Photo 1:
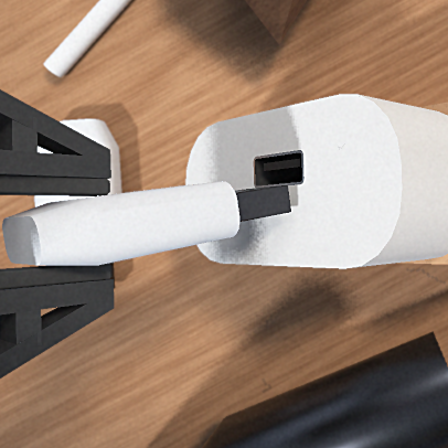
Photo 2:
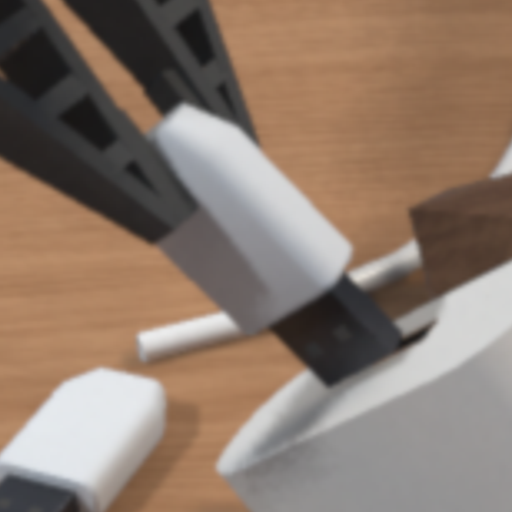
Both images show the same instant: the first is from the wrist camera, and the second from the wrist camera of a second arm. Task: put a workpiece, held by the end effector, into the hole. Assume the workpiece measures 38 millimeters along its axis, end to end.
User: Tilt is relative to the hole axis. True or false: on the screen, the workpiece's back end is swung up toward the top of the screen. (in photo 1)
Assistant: False
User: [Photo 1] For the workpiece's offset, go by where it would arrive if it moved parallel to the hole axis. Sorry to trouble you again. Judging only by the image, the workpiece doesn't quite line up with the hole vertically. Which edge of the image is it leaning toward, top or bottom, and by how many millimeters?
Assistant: Bottom, 5.2 mm
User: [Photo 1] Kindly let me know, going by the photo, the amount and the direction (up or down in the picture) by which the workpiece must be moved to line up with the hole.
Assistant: Up, 5.2 mm
